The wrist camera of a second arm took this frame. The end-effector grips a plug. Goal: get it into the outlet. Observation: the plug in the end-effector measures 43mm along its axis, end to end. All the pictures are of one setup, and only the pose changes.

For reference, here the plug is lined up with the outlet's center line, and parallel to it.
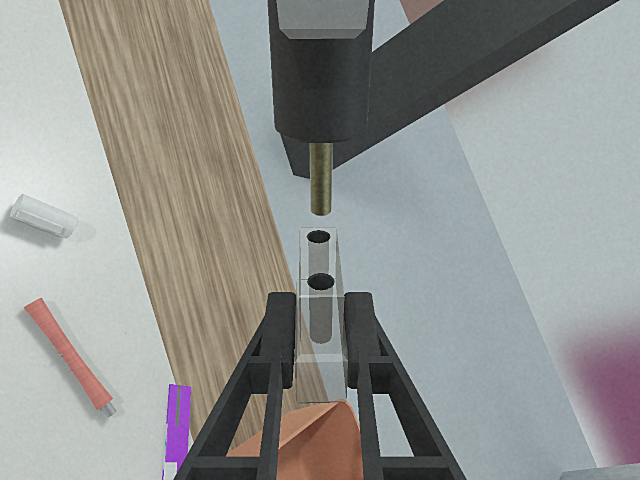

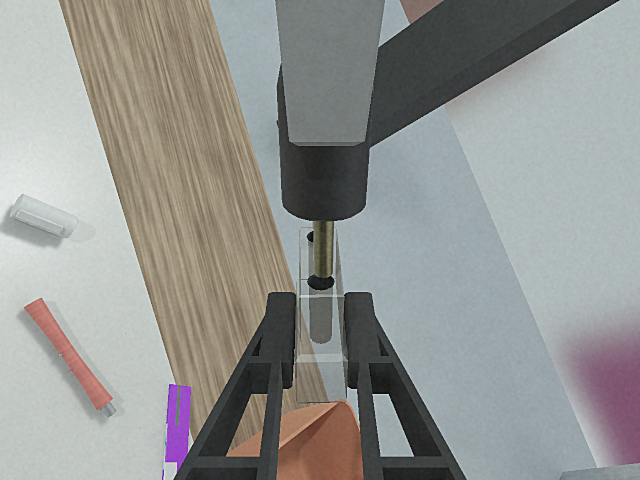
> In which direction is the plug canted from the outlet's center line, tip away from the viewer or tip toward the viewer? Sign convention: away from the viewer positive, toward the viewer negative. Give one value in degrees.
0

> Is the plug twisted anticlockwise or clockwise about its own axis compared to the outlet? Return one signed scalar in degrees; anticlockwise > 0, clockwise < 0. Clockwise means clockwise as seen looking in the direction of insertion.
0

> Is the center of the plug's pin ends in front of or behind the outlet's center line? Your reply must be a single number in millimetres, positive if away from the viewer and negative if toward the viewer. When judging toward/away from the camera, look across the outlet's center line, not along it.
0.0

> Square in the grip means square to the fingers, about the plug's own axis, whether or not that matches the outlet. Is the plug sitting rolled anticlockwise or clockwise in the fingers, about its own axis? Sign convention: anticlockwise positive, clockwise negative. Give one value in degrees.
0
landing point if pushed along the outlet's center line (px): [321, 257]
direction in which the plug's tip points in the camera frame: [-0.01, 0.83, 0.56]

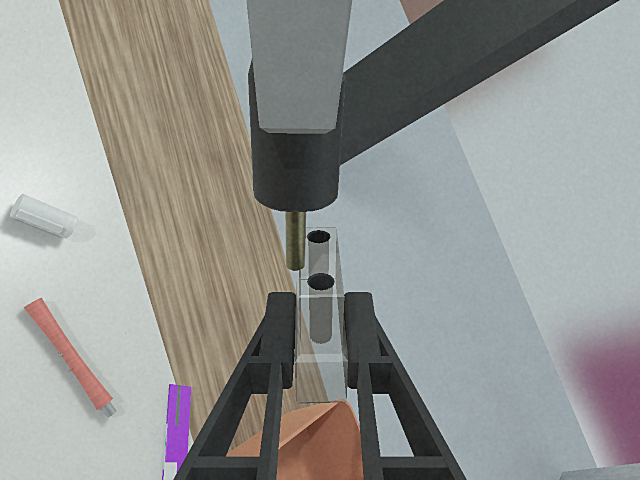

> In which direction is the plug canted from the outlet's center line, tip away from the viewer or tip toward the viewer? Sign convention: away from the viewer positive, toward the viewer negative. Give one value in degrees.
-1

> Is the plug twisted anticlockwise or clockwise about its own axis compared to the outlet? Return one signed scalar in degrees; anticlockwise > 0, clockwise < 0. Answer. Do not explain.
+2

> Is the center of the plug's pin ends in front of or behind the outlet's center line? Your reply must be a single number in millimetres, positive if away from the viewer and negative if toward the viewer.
+0.7

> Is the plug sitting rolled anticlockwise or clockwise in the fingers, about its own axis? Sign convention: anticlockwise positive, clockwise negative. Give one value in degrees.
0
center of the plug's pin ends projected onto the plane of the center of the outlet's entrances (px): [294, 256]
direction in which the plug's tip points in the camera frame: [-0.04, 0.84, 0.55]

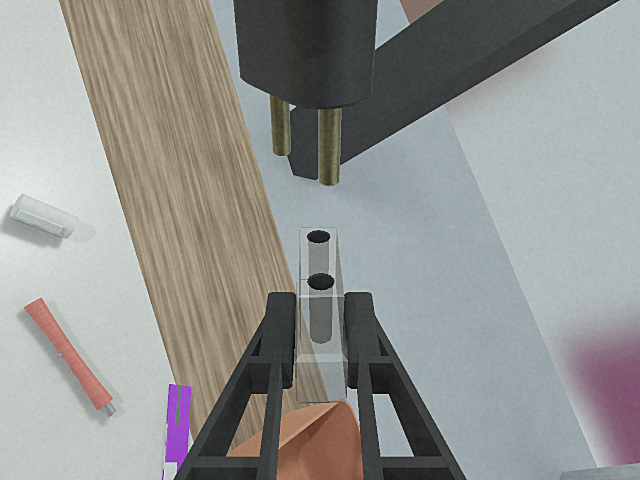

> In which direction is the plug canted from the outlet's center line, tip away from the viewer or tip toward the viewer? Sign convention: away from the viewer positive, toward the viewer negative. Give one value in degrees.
0

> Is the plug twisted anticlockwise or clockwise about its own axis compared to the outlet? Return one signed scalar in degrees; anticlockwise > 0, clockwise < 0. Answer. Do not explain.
+33

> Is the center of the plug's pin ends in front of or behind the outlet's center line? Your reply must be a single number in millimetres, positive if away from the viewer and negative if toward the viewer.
+1.7
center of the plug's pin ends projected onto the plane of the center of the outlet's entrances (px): [305, 253]
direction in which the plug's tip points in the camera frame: [0.00, 0.83, 0.55]

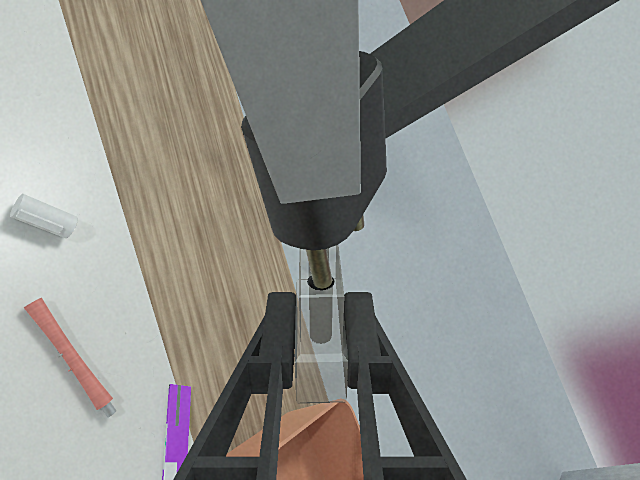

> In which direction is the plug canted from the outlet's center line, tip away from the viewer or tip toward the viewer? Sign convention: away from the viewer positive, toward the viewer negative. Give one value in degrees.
+12

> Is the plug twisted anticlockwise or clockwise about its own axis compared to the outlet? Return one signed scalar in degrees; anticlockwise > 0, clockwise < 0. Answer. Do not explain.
-29

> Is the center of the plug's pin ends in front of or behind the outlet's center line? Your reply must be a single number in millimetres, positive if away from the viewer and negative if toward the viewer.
-2.5

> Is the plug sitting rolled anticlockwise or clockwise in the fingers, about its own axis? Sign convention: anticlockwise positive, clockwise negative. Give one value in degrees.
-28
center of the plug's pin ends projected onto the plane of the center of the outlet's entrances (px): [340, 263]
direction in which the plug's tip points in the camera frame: [0.14, 0.69, 0.71]

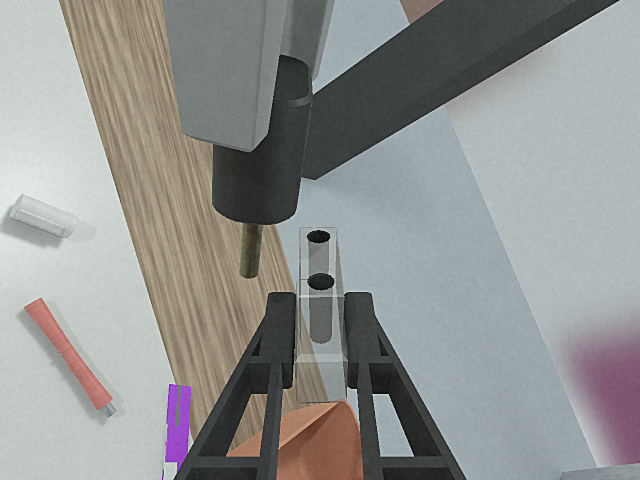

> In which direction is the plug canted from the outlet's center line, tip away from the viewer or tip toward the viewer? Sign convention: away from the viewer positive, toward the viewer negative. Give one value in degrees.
+2

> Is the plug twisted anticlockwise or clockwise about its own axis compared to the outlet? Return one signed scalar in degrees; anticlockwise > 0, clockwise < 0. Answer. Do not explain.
0

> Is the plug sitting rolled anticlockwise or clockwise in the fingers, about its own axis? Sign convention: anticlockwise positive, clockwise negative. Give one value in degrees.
+14
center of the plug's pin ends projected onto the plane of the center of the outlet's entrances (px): [253, 257]
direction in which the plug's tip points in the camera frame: [-0.15, 0.81, 0.57]

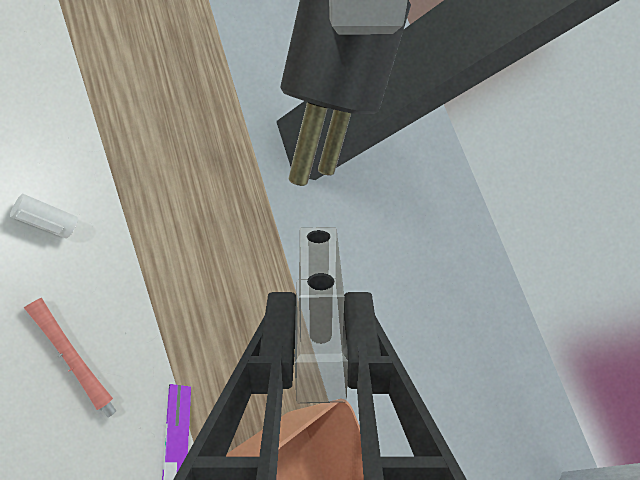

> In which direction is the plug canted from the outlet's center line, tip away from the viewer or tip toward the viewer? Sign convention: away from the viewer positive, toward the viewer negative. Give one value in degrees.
-13

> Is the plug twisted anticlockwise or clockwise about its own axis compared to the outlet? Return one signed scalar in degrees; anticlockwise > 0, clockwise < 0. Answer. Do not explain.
-24

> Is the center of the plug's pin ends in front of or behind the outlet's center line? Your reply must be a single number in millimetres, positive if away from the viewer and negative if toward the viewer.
+6.2
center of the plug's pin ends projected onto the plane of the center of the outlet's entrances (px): [313, 243]
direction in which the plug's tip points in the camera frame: [-0.26, 0.90, 0.34]

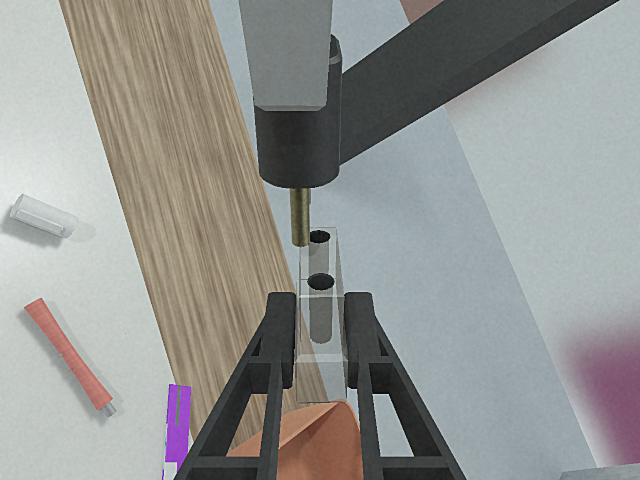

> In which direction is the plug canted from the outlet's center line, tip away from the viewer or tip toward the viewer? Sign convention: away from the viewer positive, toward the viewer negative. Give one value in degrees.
0

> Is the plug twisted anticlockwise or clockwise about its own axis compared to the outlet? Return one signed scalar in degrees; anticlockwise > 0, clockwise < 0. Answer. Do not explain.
-1

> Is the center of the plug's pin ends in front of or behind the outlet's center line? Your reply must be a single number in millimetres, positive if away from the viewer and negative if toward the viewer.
+7.7

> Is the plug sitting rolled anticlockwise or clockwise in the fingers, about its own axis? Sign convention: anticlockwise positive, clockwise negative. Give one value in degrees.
+1
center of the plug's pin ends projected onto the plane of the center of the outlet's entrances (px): [302, 240]
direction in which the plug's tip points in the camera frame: [0.00, 0.83, 0.55]
